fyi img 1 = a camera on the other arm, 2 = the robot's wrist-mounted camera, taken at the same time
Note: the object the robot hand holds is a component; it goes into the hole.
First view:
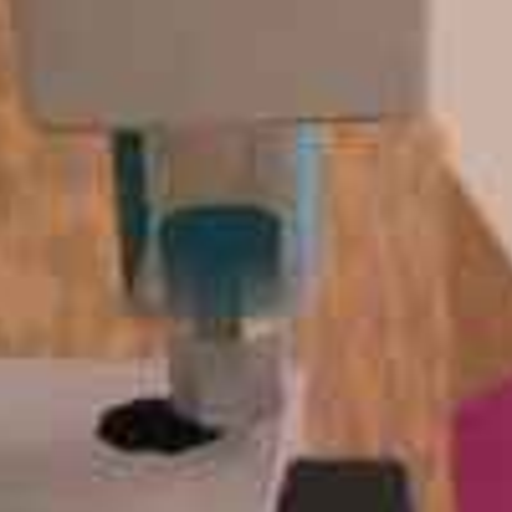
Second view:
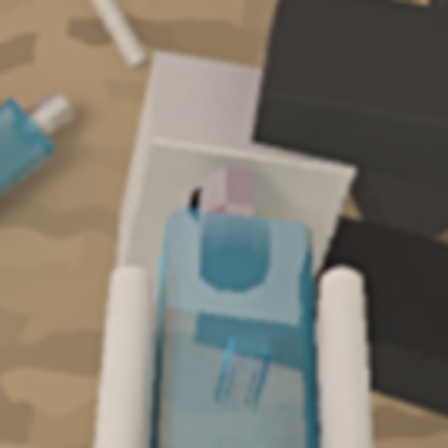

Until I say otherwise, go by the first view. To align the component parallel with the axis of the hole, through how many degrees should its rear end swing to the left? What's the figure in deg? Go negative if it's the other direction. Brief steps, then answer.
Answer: Leading end at (230, 402)
10 mm back along its center line: (222, 263)
If it were straight, that would be at (222, 262)
The difference has a component of 0.1 px to the left
At about 15.68 px/mm, that's 0.1 / 15.68 = 0.0 mm
Its rear end leans asin(0.0 / 10) = 0° that way
Answer: 0
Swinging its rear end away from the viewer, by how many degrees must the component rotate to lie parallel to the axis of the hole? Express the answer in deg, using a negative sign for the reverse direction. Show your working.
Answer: If it were straight, the component would be seen about 64° from end-on
It's seen about 63° from end-on
Its rear end leans 64 - 63 = 1° toward the viewer, so its leading end points away from the viewer
Answer: +1
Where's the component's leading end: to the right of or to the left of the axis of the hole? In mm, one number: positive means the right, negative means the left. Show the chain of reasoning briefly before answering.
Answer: Leading end at (230, 402), hole at (160, 424)
Gap along the axis ≈ 1.8 mm
Pushed straight in, it lands at (231, 427)
Its miss has a component of 70.0 px to the right
Scale that way ≈ 14.92 px/mm
Offset = 70.0 / 14.92 = 4.7 mm
Answer: +4.7
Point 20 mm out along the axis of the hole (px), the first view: (139, 136)
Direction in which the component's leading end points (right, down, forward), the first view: [-0.02, 0.85, 0.53]
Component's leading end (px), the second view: (234, 189)
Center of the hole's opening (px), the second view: (224, 207)
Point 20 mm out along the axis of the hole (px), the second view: (223, 336)
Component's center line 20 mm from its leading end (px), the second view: (234, 320)
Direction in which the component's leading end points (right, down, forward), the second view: [-0.01, -0.71, 0.70]
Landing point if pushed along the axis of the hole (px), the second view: (234, 178)
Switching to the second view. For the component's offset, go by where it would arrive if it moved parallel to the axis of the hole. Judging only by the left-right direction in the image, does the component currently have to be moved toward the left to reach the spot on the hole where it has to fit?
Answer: Yes
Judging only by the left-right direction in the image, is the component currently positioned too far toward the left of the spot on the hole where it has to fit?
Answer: No
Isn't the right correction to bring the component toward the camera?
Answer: No
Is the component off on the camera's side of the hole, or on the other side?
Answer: the camera's side
